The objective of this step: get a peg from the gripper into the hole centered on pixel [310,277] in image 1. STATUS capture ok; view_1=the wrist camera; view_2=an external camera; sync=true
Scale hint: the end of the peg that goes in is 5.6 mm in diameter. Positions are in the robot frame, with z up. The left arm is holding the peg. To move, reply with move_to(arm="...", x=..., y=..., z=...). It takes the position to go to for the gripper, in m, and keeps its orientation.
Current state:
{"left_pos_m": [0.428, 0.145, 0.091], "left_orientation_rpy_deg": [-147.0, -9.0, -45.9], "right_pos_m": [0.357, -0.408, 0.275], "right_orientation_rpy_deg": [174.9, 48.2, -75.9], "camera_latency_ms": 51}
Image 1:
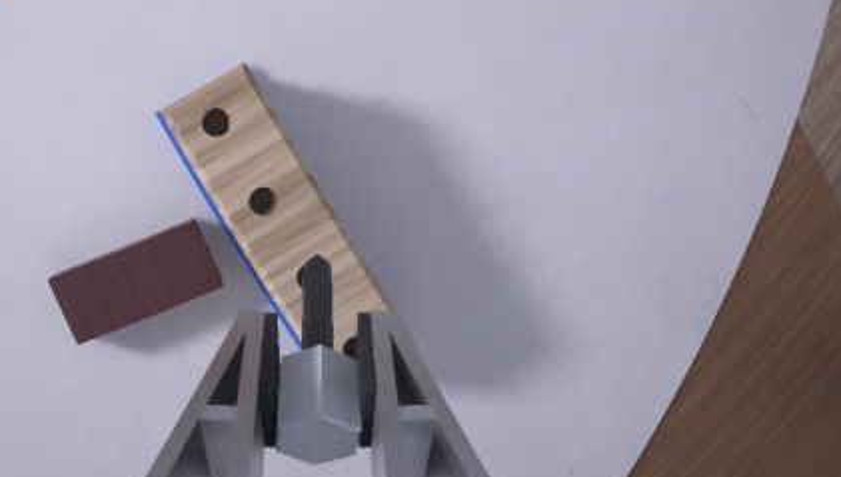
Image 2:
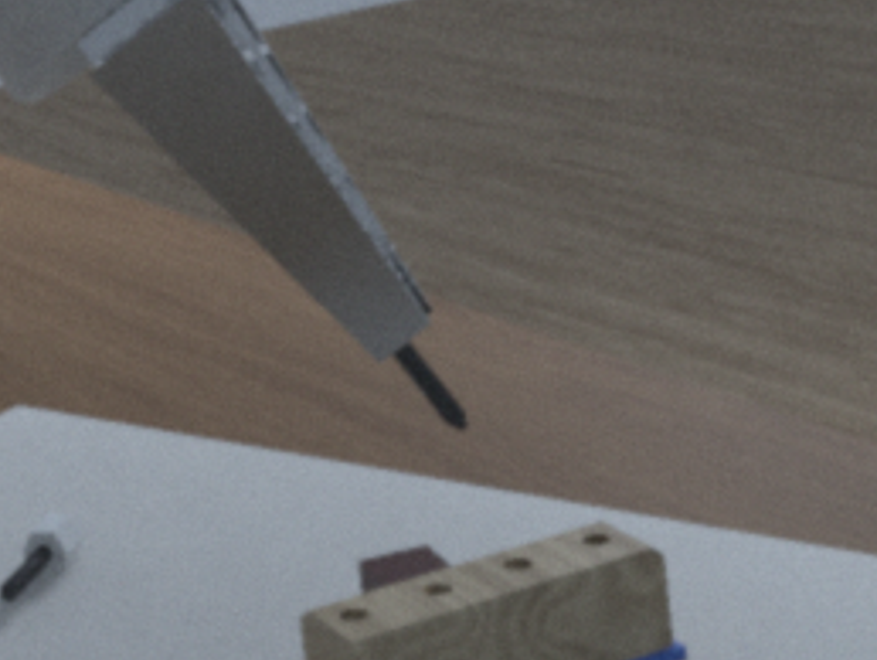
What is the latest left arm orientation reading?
[-147.0, -9.0, -45.9]

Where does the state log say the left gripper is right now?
[0.428, 0.145, 0.091]

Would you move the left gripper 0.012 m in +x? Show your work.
Now at [0.428, 0.145, 0.091]
Move by [0.012, 0.000, 0.000]
x: 0.428 + 0.012 = 0.440
y: 0.145 + 0.000 = 0.145
z: 0.091 + 0.000 = 0.091
Answer: move_to(arm="left", x=0.440, y=0.145, z=0.091)
